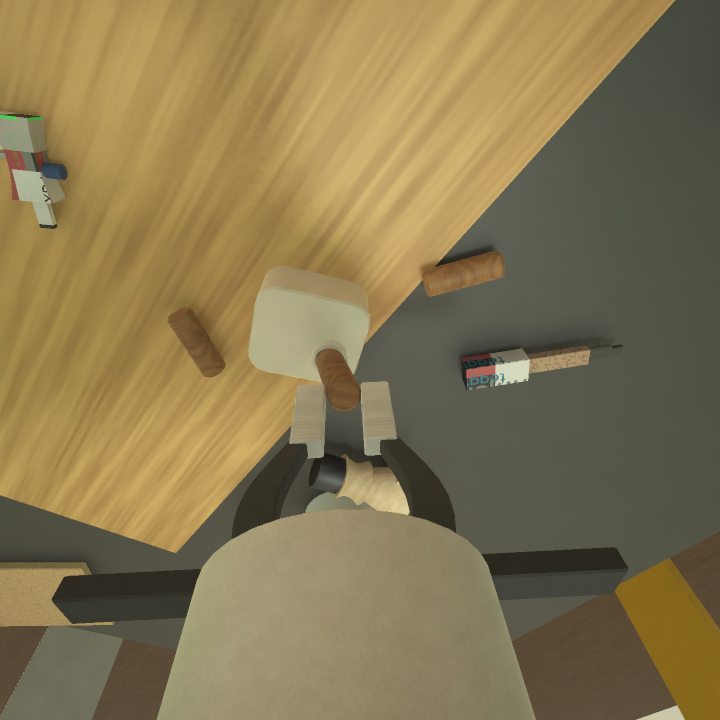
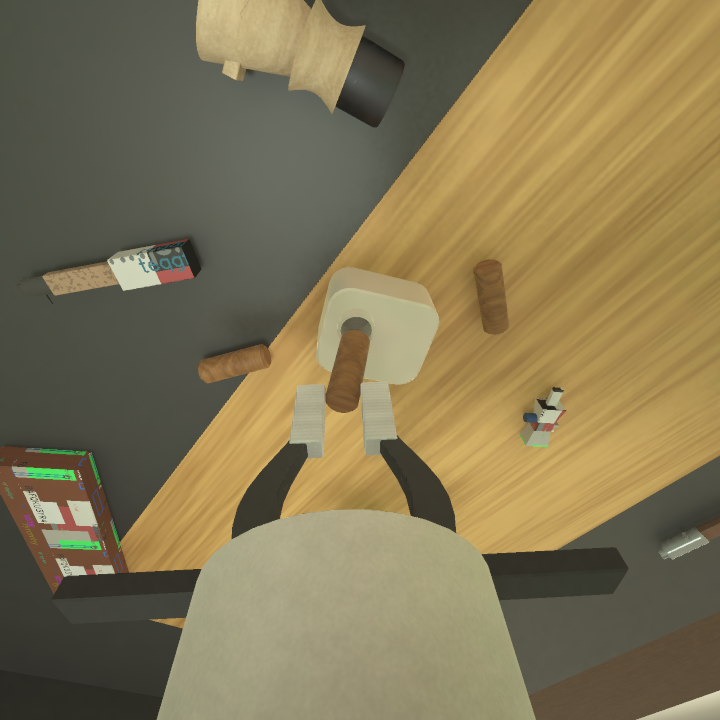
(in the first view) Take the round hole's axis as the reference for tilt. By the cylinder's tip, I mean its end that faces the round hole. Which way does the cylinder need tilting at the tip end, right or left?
Right
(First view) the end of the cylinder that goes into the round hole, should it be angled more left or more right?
right
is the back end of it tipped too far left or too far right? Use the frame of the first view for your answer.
right
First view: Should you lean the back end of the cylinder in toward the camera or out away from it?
away
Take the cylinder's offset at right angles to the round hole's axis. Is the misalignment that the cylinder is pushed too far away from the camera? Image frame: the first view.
No
